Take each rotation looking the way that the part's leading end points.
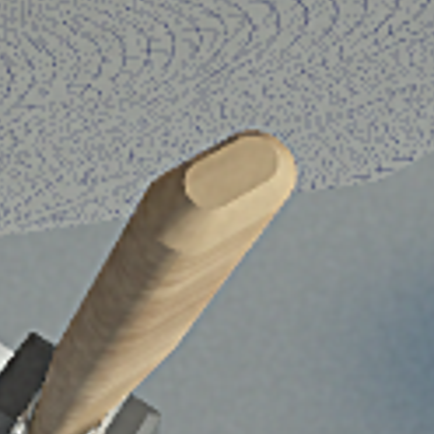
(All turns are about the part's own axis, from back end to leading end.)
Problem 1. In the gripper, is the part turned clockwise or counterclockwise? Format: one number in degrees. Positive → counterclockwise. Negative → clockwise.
25
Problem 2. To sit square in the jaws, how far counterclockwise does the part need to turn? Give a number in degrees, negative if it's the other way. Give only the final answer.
-25
